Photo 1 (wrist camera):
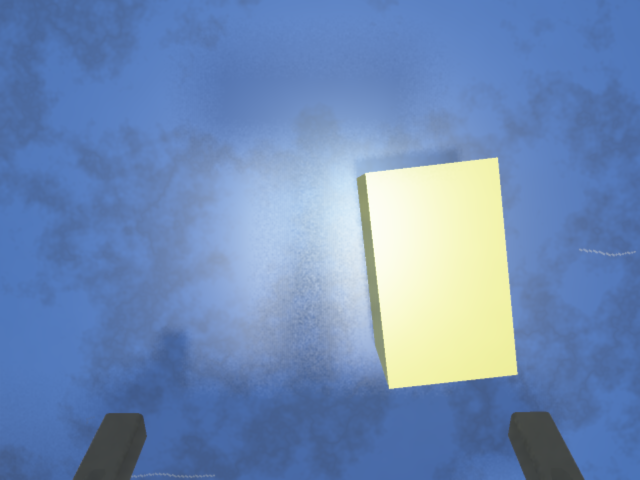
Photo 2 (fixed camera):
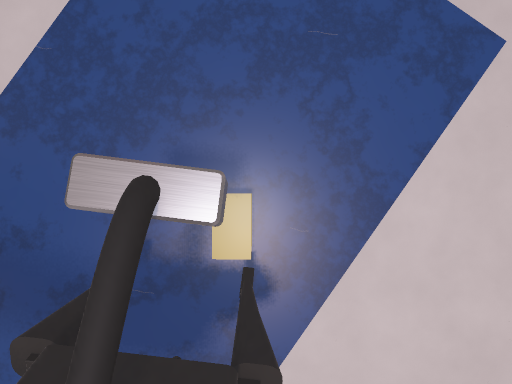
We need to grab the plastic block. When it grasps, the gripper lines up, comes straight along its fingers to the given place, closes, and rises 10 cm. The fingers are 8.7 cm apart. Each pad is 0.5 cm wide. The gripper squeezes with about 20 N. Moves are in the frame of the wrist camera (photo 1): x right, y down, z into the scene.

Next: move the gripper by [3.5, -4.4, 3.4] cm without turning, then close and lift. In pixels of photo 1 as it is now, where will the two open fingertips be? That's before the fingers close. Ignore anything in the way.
[297, 242] and [587, 240]

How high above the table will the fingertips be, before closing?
1.5 cm

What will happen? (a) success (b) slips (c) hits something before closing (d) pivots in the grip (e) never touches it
a
